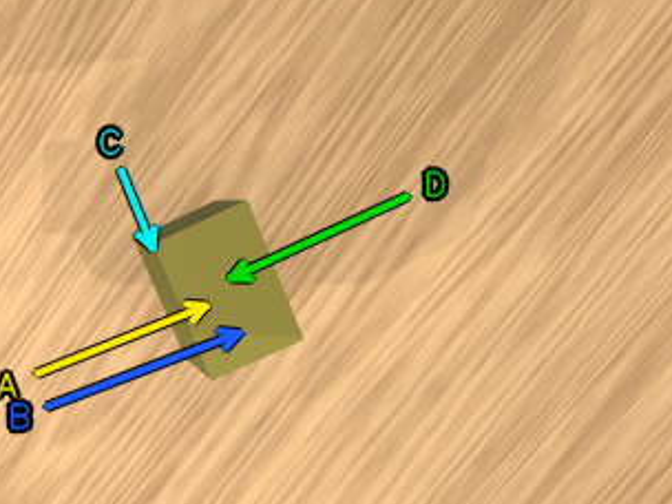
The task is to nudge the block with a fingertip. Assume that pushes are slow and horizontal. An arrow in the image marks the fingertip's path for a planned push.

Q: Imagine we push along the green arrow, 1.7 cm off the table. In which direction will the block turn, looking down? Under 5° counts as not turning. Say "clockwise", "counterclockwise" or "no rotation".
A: no rotation
